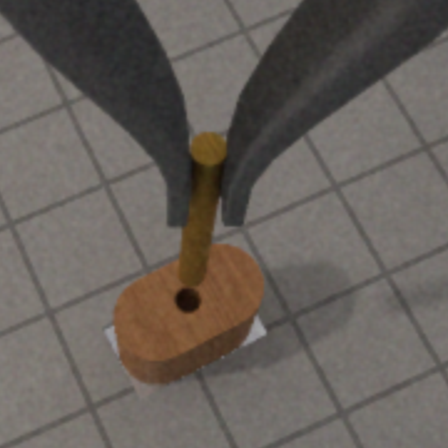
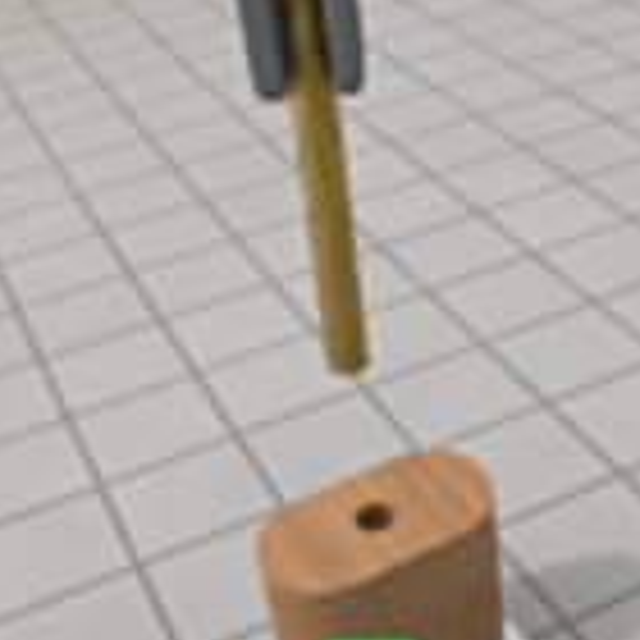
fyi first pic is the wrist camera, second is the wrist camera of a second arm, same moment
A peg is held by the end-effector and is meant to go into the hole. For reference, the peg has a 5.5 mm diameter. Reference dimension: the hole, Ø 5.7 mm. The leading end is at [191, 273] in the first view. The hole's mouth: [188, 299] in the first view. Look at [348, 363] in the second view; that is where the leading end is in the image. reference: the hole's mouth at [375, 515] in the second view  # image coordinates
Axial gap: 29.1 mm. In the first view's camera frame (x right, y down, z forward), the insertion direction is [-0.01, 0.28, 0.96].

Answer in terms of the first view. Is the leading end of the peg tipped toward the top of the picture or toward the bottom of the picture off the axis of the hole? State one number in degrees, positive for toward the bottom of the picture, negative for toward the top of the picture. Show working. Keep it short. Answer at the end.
Leading end at [191, 273]
50 mm back along its center line: [207, 161]
If it were straight, that would be at [201, 178]
The difference has a component of 17.1 px toward the top of the picture
At about 6.25 px/mm, that's 17.1 / 6.25 = 2.7 mm
Its tail end leans asin(2.7 / 50) = 3° that way, so its leading end points toward the bottom of the picture
=> 3
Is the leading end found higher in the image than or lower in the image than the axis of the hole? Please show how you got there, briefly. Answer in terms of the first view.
Leading end at [191, 273], hole at [188, 299]
Gap along the axis ≈ 29.1 mm
Pushed straight in, it lands at [187, 311]
Its miss has a component of 11.3 px toward the bottom of the picture
Scale that way ≈ 4.37 px/mm
Offset = 11.3 / 4.37 = 2.6 mm
=> Lower
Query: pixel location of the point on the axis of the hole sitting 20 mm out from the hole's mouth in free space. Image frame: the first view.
[191, 274]
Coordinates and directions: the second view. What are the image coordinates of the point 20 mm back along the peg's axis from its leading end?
[330, 224]
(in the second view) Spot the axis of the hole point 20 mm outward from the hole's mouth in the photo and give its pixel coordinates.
[358, 405]
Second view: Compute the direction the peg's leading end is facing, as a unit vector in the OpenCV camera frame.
[0.04, 0.82, 0.57]
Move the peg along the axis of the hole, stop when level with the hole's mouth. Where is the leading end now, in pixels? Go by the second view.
[374, 528]
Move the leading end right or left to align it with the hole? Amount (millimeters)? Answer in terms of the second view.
0.5 mm right
